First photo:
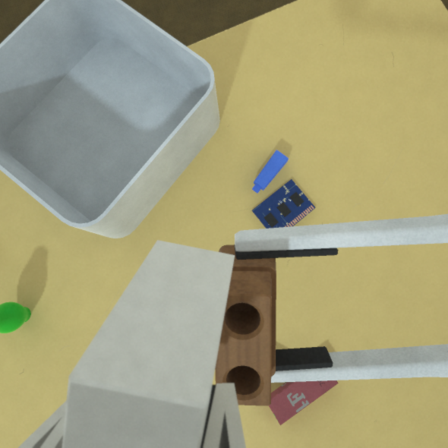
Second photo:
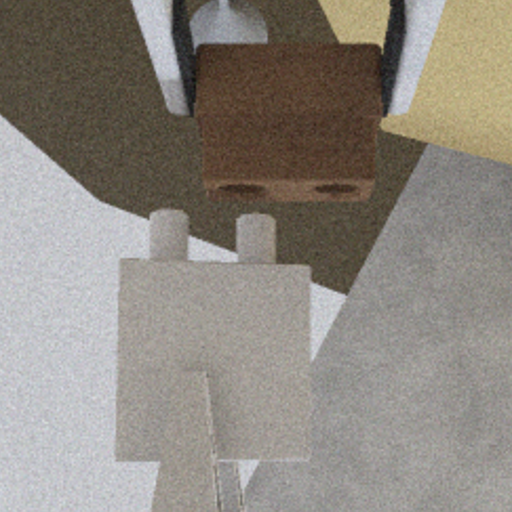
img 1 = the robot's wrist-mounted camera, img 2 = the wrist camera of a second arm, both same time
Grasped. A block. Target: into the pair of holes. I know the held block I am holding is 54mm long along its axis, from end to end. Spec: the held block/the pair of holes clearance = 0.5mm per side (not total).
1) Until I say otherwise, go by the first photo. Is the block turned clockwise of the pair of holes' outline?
Yes.
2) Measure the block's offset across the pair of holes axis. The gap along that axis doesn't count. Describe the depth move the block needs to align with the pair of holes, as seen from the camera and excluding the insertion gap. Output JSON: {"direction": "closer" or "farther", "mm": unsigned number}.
{"direction": "farther", "mm": 13.9}
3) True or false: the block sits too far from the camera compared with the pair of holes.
False
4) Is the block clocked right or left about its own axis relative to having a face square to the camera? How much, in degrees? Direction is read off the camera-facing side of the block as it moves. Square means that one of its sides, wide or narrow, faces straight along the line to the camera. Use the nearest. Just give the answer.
7 degrees left
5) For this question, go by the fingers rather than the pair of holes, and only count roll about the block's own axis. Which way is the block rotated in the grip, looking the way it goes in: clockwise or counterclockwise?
clockwise
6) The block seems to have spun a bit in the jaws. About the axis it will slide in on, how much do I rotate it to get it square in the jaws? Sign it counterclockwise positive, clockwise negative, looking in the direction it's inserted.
16°
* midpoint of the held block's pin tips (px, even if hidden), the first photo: x=191, y=299
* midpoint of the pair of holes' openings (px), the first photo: x=242, y=352
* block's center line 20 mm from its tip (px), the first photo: x=175, y=350
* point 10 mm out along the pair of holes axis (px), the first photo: x=240, y=379
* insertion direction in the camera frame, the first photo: [0.06, -0.24, 0.97]
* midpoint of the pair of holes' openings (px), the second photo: x=288, y=191
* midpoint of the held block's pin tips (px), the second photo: x=213, y=215
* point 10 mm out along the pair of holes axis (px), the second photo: x=288, y=239
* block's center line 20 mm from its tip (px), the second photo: x=212, y=304
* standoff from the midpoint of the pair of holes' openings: 1.7 mm
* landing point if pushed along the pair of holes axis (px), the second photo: x=213, y=207
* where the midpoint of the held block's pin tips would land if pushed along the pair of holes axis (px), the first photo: x=193, y=295
